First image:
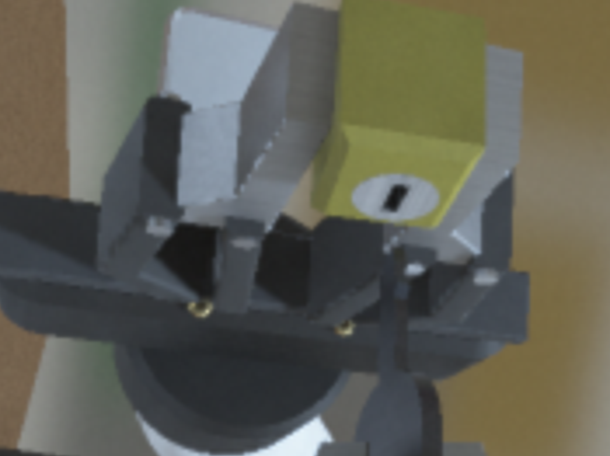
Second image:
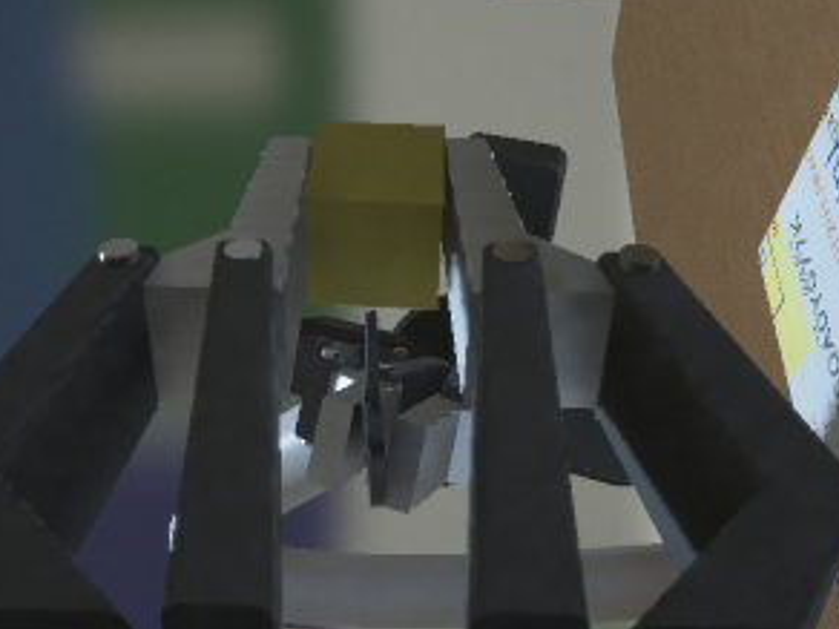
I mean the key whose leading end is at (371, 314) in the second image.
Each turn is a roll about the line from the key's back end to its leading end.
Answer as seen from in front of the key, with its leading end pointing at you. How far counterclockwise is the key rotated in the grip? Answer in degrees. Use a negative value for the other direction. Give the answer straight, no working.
23.9
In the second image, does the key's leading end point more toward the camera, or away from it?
Toward
